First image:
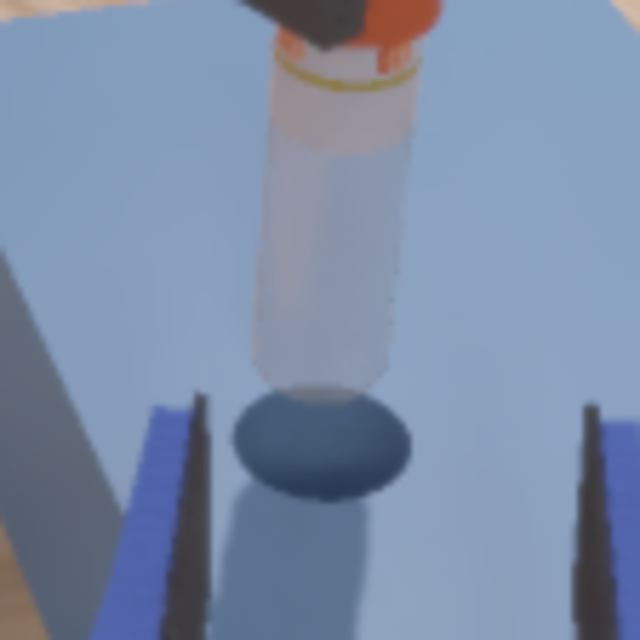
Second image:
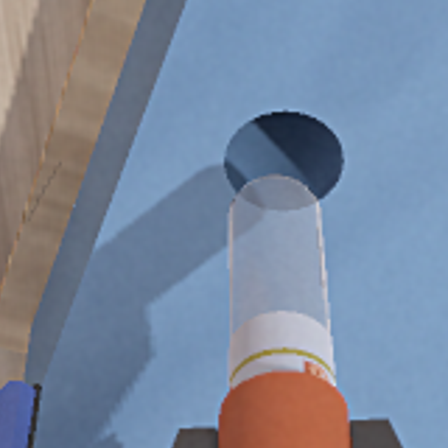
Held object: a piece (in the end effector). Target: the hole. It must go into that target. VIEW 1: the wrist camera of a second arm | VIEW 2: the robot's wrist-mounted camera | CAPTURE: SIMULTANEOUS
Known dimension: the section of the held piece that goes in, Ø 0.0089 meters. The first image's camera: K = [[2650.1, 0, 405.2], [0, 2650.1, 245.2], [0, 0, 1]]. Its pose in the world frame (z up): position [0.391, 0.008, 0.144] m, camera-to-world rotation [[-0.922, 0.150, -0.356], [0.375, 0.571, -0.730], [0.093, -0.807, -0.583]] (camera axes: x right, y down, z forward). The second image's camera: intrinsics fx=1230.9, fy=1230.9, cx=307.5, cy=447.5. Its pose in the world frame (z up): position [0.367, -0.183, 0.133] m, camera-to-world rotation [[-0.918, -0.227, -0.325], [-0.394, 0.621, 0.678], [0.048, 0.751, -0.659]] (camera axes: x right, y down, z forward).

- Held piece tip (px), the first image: (318, 365)
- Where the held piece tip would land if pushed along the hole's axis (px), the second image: (272, 164)
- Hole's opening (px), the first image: (322, 441)
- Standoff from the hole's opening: 7.2 mm
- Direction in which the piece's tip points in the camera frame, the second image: [-0.05, -0.75, 0.66]
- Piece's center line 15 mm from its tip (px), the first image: (336, 174)
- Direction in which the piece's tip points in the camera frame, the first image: [-0.09, 0.81, 0.58]
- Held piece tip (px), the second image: (274, 209)
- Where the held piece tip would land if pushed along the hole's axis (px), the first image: (310, 450)
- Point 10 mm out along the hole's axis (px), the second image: (287, 225)
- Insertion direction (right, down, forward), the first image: [-0.09, 0.81, 0.58]
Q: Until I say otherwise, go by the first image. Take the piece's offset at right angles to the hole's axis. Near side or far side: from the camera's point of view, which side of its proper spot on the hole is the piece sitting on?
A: Near side
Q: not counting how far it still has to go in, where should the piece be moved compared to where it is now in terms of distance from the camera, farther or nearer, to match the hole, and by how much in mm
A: farther, 1.0 mm
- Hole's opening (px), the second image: (284, 162)
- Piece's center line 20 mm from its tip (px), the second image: (280, 353)
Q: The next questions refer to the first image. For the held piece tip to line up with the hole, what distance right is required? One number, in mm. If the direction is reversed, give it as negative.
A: 0.7
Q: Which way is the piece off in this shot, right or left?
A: It's off to the left.
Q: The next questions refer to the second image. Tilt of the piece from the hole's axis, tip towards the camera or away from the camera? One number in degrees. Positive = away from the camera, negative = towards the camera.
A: 0
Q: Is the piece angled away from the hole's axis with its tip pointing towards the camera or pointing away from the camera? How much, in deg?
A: 0 degrees
